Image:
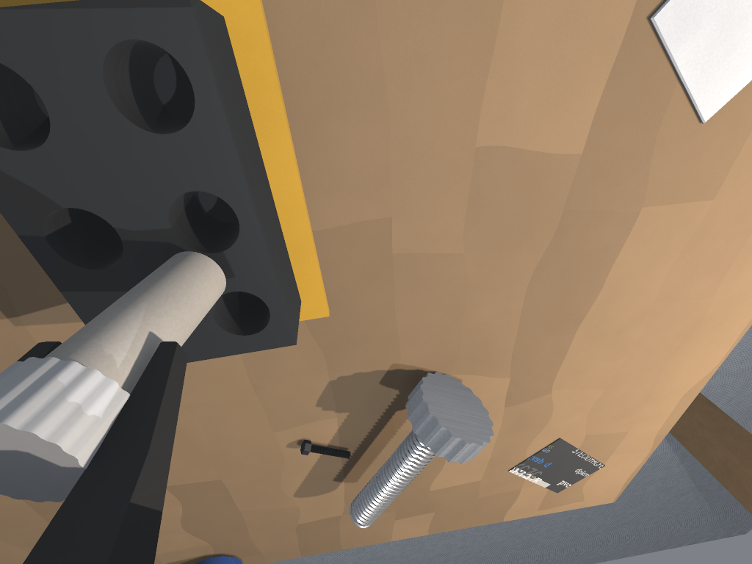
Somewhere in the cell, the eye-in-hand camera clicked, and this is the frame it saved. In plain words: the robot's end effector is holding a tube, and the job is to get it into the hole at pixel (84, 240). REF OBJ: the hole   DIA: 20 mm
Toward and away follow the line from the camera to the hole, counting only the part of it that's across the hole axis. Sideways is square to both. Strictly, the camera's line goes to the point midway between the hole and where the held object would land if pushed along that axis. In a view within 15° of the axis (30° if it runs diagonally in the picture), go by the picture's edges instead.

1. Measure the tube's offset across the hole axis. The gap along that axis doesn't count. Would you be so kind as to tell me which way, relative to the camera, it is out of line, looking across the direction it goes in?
Toward the camera

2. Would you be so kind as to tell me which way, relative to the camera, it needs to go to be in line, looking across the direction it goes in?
Away from the camera

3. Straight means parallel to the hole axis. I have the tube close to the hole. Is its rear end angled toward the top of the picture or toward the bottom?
Top

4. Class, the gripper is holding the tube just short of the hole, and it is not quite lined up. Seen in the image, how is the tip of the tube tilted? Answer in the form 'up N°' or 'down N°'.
down 6°

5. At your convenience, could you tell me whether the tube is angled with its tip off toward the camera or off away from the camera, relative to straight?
Toward

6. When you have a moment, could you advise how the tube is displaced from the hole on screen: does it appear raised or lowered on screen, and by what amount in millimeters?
Lowered, 27.8 mm

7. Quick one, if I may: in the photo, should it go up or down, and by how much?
Up, 27.8 mm

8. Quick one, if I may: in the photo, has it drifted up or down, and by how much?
Down, 27.8 mm
